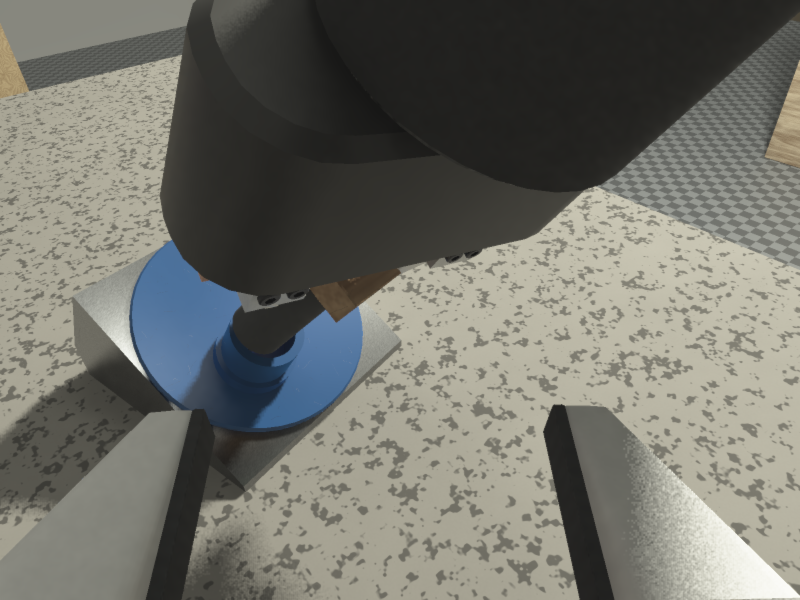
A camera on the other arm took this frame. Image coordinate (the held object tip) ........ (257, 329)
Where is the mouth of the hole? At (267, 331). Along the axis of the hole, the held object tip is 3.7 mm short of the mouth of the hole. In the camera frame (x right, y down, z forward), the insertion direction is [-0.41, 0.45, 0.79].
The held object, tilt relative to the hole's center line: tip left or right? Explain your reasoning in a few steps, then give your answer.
Tip at (257, 329)
10 mm back along its center line: (272, 315)
If it were straight, that would be at (263, 317)
The difference has a component of 7.2 px right
At about 2.91 px/mm, that's 7.2 / 2.91 = 2.5 mm
Its back end leans asin(2.5 / 10) = 14° that way, so its tip points left
Final answer: Left
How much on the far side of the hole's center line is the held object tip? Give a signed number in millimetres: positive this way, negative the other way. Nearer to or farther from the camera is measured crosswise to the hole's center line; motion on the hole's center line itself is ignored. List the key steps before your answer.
Tip at (257, 329), hole at (267, 331)
Gap along the axis ≈ 3.7 mm
Pushed straight in, it lands at (254, 333)
Its miss has a component of 7.9 px closer to the camera
Scale that way ≈ 2.44 px/mm
Offset = 7.9 / 2.44 = 3.2 mm
Final answer: -3.2
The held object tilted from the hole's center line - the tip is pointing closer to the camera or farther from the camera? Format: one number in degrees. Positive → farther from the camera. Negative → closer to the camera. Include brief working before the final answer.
Tip at (257, 329)
10 mm back along its center line: (272, 315)
If it were straight, that would be at (263, 317)
The difference has a component of 6.5 px farther from the camera
At about 2.52 px/mm, that's 6.5 / 2.52 = 2.6 mm
Its back end leans asin(2.6 / 10) = 15° that way, so its tip points closer to the camera
Final answer: -15
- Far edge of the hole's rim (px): (279, 309)
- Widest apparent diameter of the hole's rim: 58 px
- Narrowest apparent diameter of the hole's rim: 51 px
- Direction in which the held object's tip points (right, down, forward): [-0.67, 0.50, 0.55]
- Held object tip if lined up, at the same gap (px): (270, 327)
